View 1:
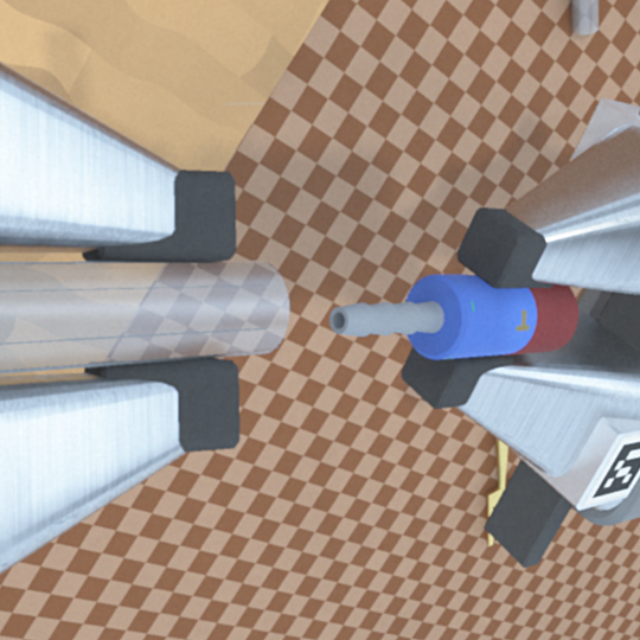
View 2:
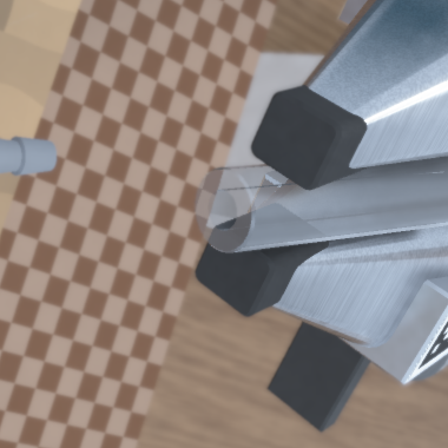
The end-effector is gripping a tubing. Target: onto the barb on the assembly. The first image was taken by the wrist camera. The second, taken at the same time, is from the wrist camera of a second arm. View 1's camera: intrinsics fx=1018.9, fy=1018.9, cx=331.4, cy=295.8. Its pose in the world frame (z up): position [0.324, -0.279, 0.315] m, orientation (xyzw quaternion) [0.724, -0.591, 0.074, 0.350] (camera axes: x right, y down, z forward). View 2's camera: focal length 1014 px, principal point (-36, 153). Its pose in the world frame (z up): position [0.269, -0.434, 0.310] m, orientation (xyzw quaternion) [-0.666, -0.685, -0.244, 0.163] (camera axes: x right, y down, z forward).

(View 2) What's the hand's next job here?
Tilt the tubing's tail end 3° down in the image and 3° towards the camera, pivoting on its leading end. Shift the tubing 7 mm up in the image and 6 mm away from the camera. Then guide it straight on.
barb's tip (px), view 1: (338, 320)
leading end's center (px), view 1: (263, 307)
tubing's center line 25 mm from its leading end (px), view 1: (52, 315)
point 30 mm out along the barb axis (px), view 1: (145, 327)
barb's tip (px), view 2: (49, 155)
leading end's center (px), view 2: (222, 210)
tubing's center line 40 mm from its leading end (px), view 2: (440, 188)
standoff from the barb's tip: 20 mm
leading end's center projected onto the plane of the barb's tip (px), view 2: (78, 215)
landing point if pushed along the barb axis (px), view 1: (388, 304)
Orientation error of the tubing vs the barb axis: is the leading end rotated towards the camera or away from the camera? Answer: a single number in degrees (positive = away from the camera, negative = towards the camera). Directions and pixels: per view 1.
-4
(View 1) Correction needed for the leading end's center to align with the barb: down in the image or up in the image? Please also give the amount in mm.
down, 2 mm
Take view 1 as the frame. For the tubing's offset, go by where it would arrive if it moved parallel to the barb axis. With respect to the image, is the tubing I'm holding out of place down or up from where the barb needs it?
up
